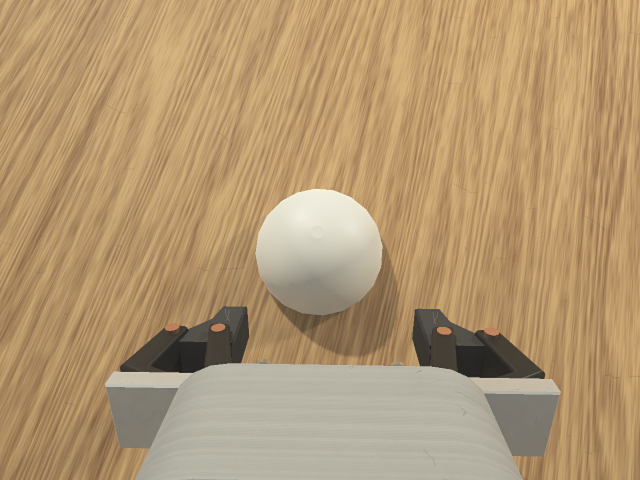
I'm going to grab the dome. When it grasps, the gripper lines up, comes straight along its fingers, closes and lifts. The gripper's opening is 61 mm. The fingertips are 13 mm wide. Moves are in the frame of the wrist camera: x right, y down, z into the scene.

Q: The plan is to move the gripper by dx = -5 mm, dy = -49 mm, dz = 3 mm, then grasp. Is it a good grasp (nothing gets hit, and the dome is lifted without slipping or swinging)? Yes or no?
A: No

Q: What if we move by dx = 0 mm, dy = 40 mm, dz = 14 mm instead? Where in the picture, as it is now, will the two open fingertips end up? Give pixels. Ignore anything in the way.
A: [254, 414] and [405, 417]
